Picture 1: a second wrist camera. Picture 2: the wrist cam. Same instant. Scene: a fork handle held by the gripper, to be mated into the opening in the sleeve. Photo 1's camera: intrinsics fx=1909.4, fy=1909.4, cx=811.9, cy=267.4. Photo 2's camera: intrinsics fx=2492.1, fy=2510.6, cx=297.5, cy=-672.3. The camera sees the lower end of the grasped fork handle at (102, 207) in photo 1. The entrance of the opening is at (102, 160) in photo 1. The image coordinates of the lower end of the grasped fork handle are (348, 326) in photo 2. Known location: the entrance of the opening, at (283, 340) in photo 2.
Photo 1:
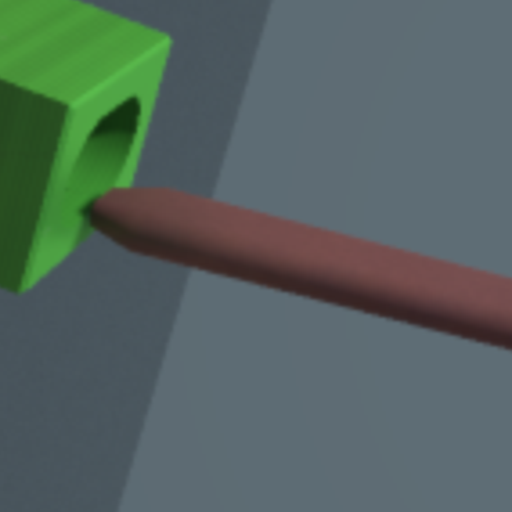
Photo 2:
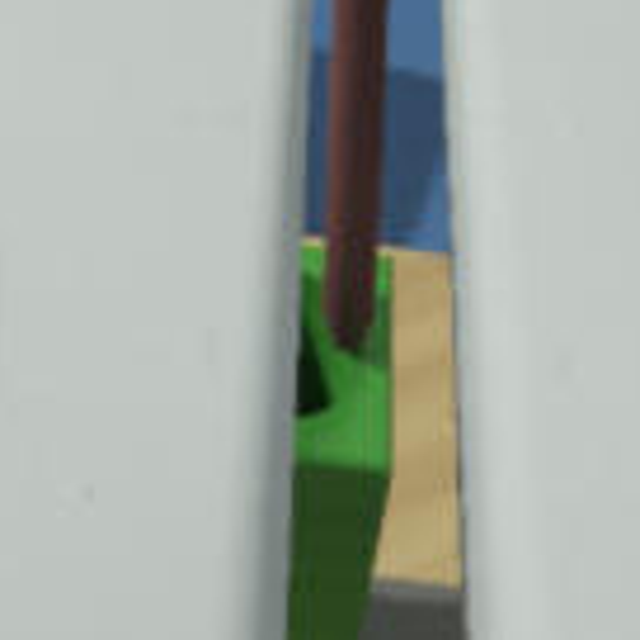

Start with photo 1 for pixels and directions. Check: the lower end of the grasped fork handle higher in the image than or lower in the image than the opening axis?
lower
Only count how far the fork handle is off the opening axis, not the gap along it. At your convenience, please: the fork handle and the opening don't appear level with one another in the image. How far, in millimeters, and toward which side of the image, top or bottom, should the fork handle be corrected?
Toward the top, 4 mm
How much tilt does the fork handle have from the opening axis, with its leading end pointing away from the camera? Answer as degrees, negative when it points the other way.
2
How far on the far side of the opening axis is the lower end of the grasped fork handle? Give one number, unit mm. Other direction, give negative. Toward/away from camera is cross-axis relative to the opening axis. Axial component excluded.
4
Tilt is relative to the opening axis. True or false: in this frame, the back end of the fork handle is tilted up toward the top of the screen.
True
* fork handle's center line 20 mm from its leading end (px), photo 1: (327, 265)
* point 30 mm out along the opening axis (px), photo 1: (435, 286)
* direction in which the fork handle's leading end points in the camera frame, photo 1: [-0.96, -0.26, -0.07]
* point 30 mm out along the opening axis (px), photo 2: (338, 22)
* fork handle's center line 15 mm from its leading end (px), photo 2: (354, 169)
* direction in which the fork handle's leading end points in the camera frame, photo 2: [-0.02, 0.93, 0.36]
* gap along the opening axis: 1 mm
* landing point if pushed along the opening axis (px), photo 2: (347, 331)
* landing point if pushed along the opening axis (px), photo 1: (96, 205)
